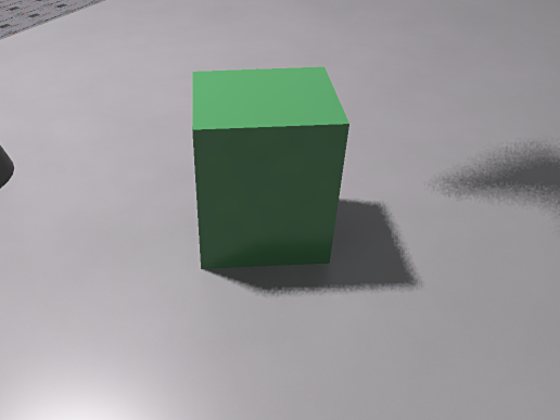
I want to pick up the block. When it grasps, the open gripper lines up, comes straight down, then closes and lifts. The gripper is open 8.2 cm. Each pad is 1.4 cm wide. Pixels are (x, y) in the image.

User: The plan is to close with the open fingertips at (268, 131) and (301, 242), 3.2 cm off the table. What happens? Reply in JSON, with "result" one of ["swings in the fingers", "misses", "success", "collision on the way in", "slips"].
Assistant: {"result": "success"}
